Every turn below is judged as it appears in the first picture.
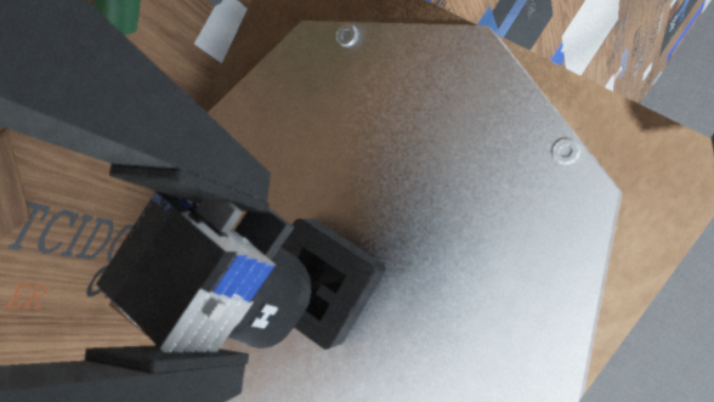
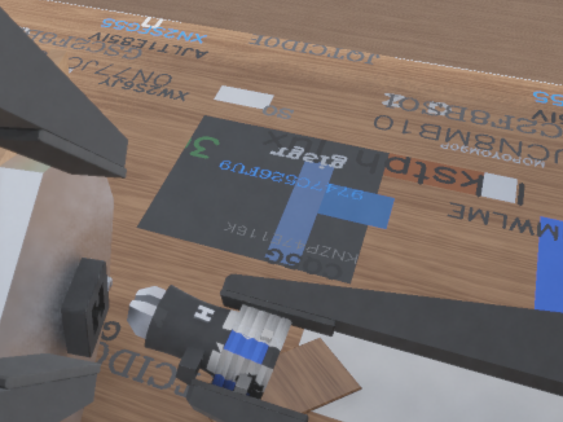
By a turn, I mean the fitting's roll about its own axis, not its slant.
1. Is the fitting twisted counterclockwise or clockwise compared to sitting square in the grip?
clockwise

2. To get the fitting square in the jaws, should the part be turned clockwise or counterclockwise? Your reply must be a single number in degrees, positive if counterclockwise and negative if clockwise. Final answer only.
28.4

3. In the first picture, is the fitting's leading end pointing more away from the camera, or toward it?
away
